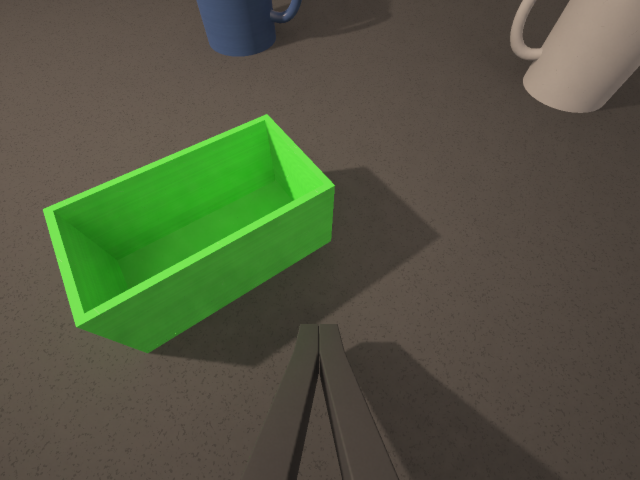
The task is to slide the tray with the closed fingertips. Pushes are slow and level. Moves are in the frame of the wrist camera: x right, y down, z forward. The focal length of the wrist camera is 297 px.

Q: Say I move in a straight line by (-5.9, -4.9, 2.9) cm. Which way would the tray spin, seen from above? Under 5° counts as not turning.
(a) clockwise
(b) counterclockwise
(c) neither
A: c

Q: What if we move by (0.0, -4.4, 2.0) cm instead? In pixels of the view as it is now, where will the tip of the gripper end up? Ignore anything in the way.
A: (319, 249)
